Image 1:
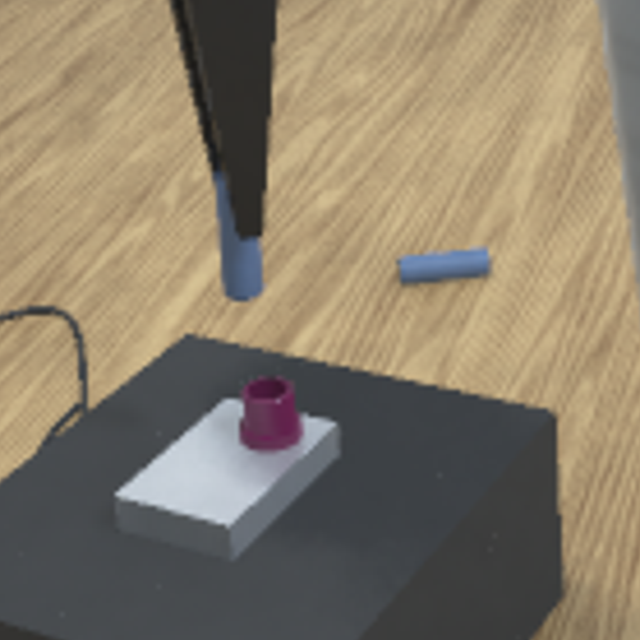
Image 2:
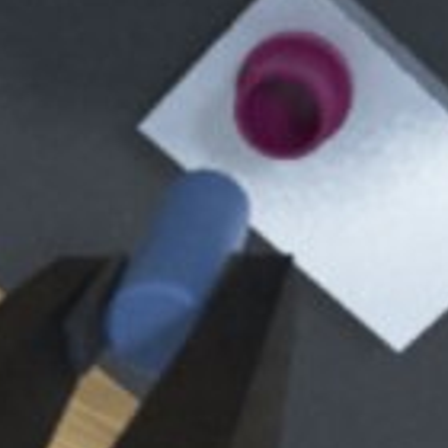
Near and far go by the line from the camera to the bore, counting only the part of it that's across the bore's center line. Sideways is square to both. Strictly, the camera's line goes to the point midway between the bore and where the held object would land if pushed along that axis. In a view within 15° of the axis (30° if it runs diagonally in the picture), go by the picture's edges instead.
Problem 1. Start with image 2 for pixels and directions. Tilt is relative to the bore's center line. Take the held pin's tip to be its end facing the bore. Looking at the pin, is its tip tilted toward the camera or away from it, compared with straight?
away

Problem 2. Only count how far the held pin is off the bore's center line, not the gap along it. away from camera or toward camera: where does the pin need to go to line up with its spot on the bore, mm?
toward camera, 6 mm

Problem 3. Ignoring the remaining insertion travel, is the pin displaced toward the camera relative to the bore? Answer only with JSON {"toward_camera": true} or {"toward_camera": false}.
{"toward_camera": false}

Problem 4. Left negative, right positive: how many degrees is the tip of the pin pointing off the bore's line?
-3°

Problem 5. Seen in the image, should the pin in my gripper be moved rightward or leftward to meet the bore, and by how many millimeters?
Rightward, 3 mm

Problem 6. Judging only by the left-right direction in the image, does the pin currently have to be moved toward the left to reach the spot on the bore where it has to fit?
No

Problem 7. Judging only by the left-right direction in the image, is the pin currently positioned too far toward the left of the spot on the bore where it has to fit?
Yes
